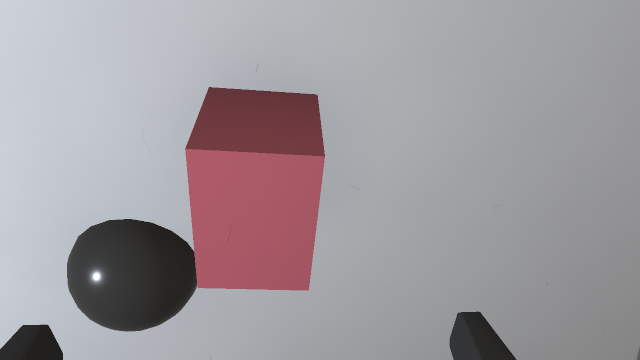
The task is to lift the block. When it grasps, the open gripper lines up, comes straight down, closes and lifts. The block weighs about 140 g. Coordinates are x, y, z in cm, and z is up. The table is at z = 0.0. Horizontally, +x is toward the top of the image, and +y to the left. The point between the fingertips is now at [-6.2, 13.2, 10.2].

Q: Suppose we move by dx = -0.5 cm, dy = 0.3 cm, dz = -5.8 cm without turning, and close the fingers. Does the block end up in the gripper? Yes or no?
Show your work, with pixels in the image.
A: Open fingertips: [119, 216] and [400, 211]
Their height above the table: 4.4 cm
Way in: clear.
The fingers overlap it by 0.7 cm from their tips.
Width at the pads: 4.6 cm
Once gripped, the pads press on it head-on.
Weight: about 140 g
Center of mass: [258, 189], 0.2 cm horizontally from the middle of where it's gripped
The pads can hold that.
Answer: Yes

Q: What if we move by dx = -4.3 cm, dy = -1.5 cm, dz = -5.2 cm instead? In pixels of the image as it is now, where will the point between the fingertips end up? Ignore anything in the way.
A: [309, 289]

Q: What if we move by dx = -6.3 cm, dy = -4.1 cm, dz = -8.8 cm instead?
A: [357, 259]
